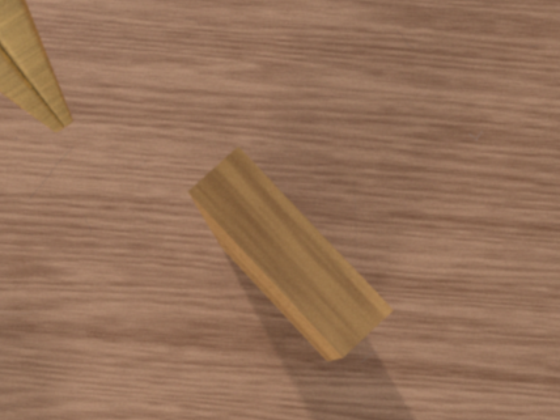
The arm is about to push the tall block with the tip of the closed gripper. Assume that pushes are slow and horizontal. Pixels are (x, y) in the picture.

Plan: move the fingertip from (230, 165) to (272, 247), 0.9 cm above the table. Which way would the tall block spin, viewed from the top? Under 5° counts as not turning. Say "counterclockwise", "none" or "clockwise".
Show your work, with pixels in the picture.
In the picture, it goes mostly down.
The center of mass is at (290, 272). Projected to the push's height, it's at (290, 284).
The push's line passes through the center of mass.
Pushing down, through the center of mass, slides it with almost no turn.
Answer: none
